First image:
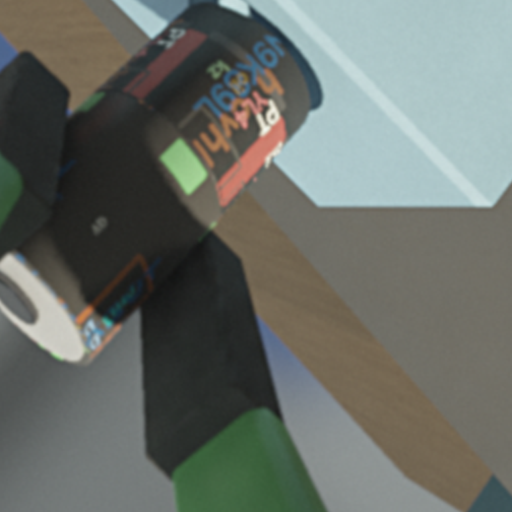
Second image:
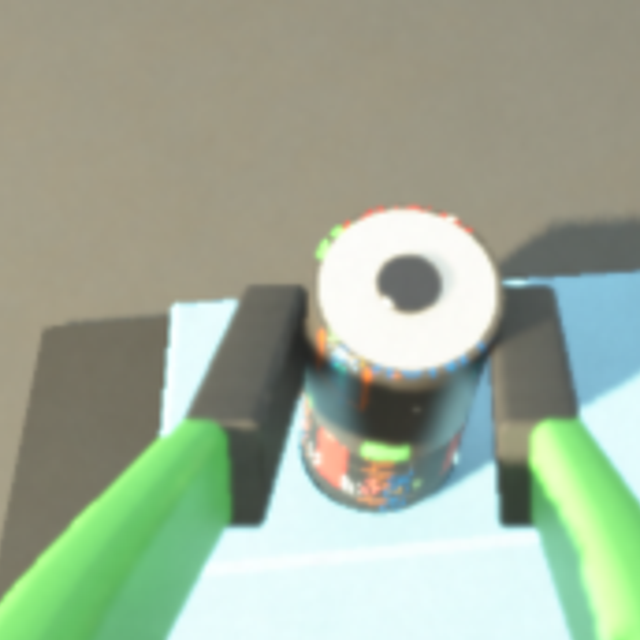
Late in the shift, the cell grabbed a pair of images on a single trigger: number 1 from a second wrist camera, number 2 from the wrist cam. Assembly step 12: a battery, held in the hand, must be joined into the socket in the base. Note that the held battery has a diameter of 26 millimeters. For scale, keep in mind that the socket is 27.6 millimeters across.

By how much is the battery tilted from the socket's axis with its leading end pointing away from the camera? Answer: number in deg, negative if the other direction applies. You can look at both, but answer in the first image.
12

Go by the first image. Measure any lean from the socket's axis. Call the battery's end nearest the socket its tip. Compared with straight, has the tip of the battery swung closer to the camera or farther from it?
farther

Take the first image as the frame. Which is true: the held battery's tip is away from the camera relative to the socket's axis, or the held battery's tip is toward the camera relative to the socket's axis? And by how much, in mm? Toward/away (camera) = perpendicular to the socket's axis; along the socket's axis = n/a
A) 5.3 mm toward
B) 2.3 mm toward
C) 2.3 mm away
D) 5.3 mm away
B

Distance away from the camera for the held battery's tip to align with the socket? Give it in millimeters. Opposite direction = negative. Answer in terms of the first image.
2.3
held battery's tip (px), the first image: (241, 68)
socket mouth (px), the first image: (253, 51)
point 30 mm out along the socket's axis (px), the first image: (129, 187)
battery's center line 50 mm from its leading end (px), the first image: (16, 294)
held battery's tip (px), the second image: (380, 435)
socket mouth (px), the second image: (379, 439)
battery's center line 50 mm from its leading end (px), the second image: (408, 285)
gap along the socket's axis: 4.5 mm
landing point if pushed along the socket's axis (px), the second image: (380, 451)
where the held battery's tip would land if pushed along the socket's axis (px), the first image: (259, 49)

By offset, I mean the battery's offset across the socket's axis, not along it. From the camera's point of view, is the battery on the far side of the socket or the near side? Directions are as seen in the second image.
The near side

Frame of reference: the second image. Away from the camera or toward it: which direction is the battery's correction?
Away from the camera.
